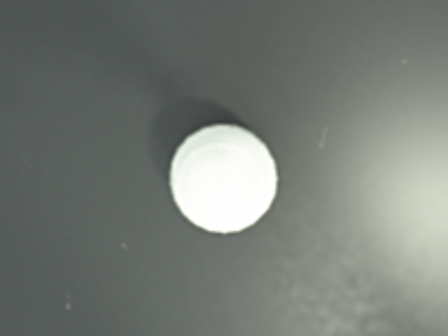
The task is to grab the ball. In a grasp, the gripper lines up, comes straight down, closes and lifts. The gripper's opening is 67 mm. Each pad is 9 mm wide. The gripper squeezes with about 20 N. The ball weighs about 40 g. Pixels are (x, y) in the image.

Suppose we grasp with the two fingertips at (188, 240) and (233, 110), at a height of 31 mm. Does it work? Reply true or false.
true
